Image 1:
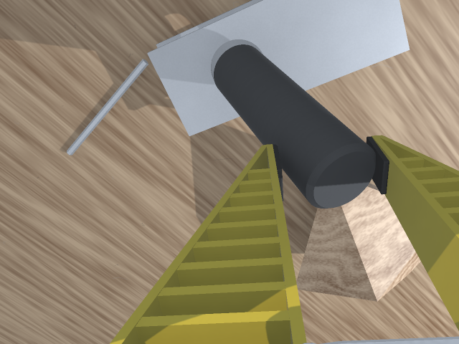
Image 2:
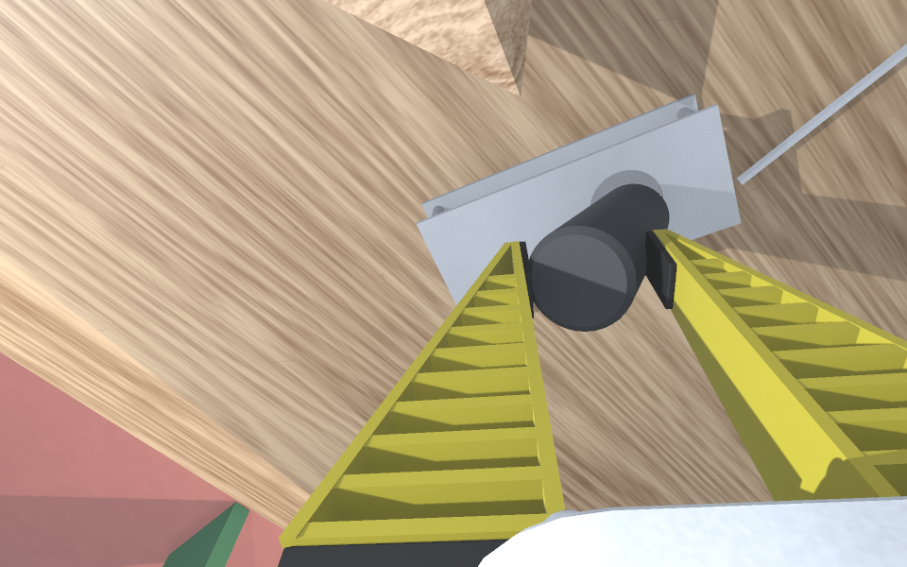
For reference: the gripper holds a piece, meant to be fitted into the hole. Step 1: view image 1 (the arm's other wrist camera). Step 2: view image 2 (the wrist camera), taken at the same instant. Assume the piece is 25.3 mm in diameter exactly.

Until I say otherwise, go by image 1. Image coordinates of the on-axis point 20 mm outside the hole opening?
[237, 78]
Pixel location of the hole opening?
[238, 68]
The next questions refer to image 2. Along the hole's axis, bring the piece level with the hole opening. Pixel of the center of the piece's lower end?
[626, 208]
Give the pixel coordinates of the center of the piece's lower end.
[632, 218]
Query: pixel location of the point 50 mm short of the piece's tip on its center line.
[607, 247]
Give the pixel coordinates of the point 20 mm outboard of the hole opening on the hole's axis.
[640, 224]
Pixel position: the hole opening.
[626, 204]
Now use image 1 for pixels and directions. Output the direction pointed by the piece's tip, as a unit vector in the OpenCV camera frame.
[-0.36, -0.59, 0.73]
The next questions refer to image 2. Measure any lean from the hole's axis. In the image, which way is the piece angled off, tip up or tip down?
Tip down
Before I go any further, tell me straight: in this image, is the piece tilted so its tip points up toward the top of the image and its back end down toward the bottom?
No
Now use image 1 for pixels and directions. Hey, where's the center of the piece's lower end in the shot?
[237, 69]
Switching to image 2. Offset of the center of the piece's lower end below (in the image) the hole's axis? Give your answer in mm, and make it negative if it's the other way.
1.5
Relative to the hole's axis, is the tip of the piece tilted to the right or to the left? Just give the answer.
right
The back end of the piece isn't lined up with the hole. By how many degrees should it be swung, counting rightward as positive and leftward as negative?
+23°
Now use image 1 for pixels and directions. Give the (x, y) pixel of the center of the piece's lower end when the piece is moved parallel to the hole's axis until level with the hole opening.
[238, 65]
